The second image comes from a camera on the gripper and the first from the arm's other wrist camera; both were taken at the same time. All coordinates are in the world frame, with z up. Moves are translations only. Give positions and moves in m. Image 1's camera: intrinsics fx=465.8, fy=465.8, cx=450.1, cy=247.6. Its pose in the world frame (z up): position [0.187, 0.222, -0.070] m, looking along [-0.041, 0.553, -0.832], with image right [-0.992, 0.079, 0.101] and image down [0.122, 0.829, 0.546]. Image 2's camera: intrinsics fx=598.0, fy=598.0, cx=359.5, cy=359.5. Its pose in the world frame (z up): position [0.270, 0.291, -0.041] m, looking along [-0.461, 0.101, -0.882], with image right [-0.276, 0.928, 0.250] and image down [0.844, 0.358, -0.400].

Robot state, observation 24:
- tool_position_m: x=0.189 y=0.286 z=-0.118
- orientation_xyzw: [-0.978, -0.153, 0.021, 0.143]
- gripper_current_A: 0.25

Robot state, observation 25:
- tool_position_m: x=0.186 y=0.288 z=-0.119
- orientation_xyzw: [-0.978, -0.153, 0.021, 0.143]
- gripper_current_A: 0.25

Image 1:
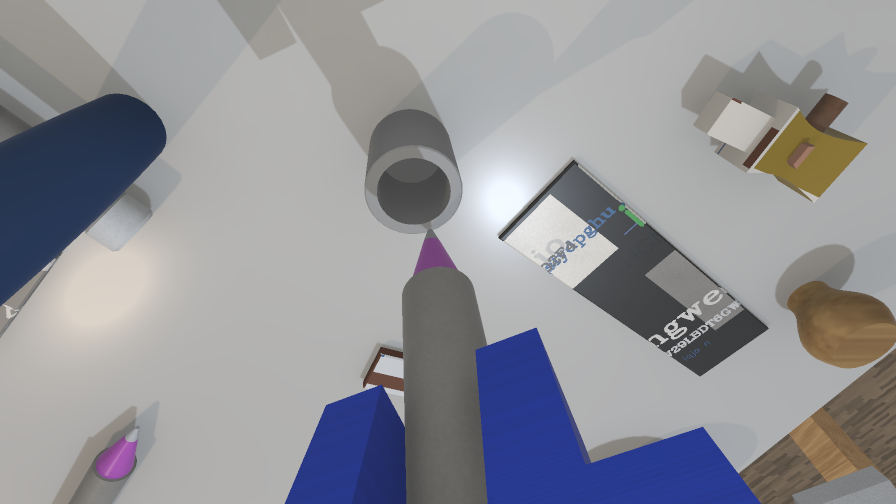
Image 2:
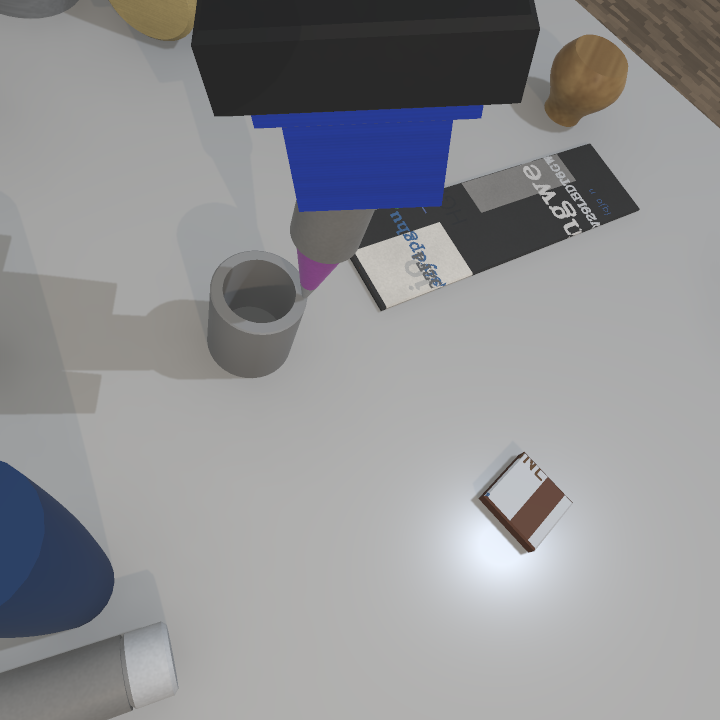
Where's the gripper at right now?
x=0.186 y=0.288 z=-0.119
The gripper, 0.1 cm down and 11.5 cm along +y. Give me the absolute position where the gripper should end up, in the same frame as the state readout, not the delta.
x=0.186 y=0.403 z=-0.120
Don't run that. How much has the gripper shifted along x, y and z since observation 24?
x=-0.003 y=0.002 z=-0.001
